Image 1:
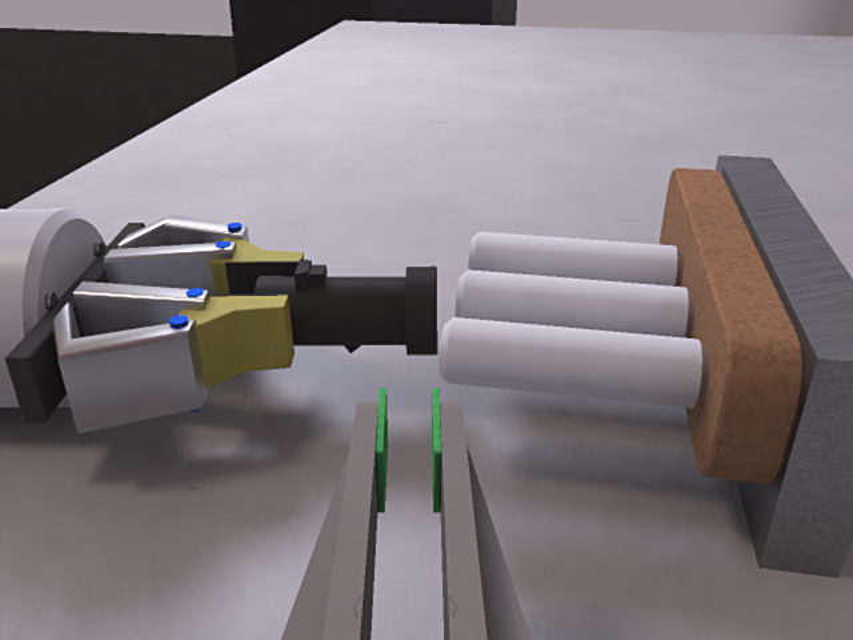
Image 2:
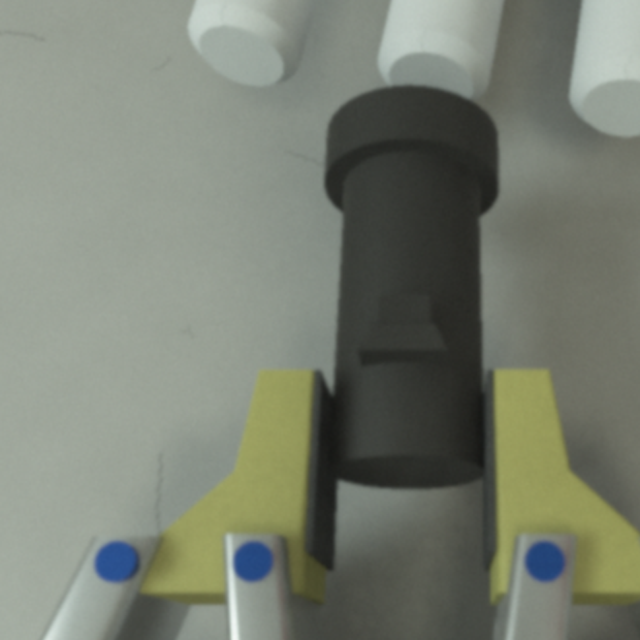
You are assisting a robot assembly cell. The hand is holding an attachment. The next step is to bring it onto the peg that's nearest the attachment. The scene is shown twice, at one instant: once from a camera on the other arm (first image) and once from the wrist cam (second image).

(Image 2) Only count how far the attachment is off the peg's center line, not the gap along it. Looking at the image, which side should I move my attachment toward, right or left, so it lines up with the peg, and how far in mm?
Right, 1 mm

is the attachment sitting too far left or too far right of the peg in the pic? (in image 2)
too far left

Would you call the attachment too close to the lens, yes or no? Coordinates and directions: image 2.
No

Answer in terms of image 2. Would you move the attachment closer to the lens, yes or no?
Yes

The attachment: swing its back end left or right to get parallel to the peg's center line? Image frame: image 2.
left

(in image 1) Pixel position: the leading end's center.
(437,310)

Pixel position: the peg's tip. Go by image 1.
(458,298)

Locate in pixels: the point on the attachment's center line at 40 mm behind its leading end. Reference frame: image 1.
(298,311)

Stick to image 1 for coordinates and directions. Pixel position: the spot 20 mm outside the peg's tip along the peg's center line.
(388,292)

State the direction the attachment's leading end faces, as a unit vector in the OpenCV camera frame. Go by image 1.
[1.00, 0.00, -0.02]

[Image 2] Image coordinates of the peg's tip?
(431,82)

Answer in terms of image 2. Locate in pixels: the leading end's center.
(413,139)

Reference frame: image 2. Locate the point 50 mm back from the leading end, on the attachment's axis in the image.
(407,468)

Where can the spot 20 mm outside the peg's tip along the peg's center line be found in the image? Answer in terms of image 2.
(406,200)

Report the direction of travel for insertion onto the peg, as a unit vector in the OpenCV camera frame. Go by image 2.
[0.16, -0.93, 0.33]

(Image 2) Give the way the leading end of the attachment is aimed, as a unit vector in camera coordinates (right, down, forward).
[0.00, -0.95, 0.32]

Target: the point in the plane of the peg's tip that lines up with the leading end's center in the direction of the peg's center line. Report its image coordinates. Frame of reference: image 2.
(420,105)

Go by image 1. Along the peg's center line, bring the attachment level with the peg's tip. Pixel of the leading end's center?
(458,312)

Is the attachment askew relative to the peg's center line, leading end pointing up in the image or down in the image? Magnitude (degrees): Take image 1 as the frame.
up, 5°

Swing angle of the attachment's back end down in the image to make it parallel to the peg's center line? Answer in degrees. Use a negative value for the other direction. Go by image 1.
-5

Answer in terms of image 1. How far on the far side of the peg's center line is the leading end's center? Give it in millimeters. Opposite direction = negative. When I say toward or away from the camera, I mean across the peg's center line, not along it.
4
